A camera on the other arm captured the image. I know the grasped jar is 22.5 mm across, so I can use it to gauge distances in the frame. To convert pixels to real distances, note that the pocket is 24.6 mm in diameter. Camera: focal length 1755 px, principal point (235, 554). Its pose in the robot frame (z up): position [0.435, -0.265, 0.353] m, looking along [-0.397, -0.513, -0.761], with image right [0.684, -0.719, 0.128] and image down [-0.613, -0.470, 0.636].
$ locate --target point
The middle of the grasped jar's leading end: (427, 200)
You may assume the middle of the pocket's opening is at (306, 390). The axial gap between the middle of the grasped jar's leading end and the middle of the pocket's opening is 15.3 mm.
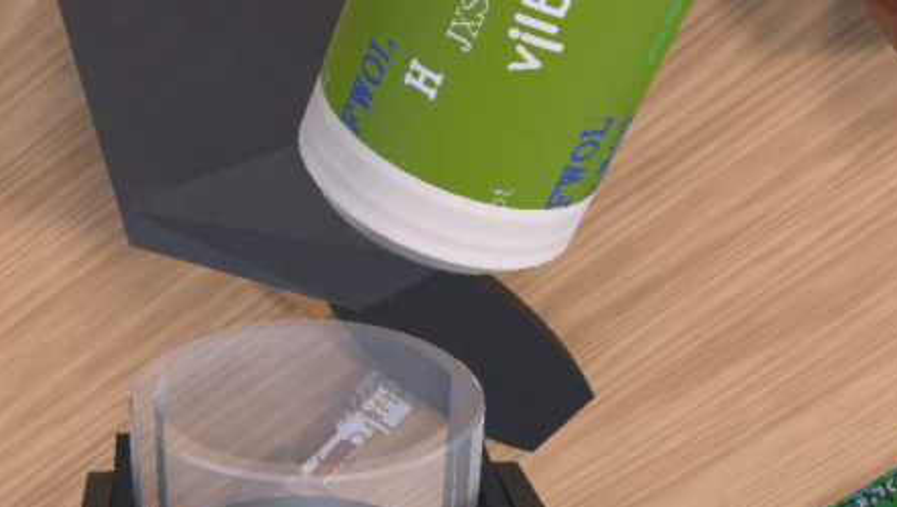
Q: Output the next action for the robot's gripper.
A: Swing the grasped jar's back end 18° left and 11° to the far side, pivoting on its leading end. Shift the grasped jar 0.9 cm left and 0.3 cm to the near side. Then push it straight in.
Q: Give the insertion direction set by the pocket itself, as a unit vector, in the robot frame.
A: [-0.72, -0.68, 0.14]
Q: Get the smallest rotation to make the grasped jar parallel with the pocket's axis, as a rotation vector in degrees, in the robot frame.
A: [-8, 11, 16]
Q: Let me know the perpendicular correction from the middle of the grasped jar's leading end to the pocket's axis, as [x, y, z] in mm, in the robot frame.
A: [-6.4, 7.0, 1.0]
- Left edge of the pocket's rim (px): (155, 387)
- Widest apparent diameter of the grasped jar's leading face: 237 px
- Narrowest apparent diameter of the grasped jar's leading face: 116 px
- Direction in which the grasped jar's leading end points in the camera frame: [-0.29, 0.69, 0.66]
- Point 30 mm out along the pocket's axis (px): (310, 16)
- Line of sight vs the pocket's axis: 63°
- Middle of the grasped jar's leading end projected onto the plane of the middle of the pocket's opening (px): (418, 377)
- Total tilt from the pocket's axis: 21°
